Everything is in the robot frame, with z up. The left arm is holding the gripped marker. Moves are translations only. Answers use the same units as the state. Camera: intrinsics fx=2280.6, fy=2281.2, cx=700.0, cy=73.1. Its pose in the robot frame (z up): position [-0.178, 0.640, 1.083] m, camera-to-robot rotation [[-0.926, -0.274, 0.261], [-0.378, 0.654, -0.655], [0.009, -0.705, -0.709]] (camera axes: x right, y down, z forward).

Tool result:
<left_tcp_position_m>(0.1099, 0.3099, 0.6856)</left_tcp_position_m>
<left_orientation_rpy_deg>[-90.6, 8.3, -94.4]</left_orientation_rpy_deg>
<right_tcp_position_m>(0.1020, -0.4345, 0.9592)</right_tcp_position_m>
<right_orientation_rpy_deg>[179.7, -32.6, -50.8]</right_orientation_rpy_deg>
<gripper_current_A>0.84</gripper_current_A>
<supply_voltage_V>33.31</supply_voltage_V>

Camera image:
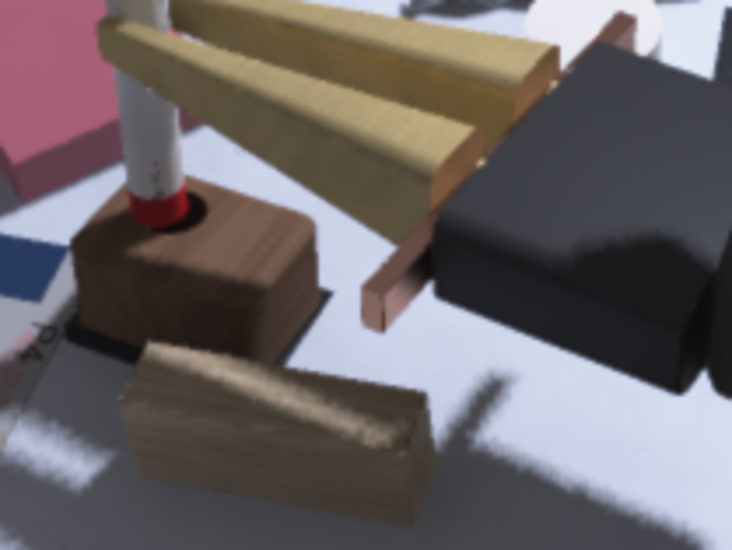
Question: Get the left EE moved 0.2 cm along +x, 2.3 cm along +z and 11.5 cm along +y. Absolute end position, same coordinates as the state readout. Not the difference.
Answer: (0.1119, 0.4249, 0.7086)
